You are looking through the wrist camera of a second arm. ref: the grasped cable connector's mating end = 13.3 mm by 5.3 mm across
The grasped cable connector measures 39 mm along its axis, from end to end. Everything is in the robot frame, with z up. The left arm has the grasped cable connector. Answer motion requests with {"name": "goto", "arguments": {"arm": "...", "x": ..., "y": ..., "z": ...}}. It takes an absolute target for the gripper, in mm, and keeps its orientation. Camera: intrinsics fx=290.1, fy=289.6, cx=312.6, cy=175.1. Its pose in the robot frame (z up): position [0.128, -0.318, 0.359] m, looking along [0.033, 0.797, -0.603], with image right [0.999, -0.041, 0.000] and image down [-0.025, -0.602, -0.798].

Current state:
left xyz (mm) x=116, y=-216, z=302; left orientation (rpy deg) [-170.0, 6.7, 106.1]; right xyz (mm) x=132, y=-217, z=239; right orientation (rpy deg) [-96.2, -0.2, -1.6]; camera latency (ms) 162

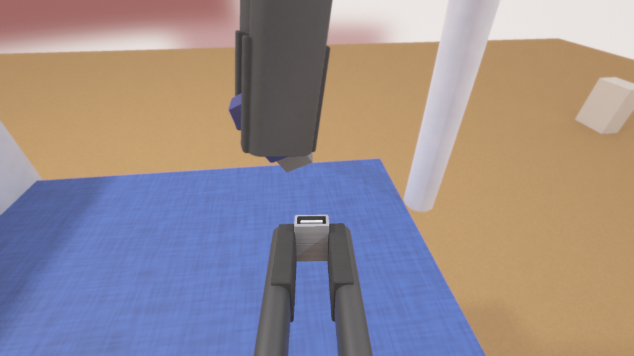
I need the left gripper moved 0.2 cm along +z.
{"name": "goto", "arguments": {"arm": "left", "x": 116, "y": -216, "z": 304}}
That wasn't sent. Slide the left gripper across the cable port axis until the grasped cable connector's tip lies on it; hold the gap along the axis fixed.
{"name": "goto", "arguments": {"arm": "left", "x": 121, "y": -219, "z": 302}}
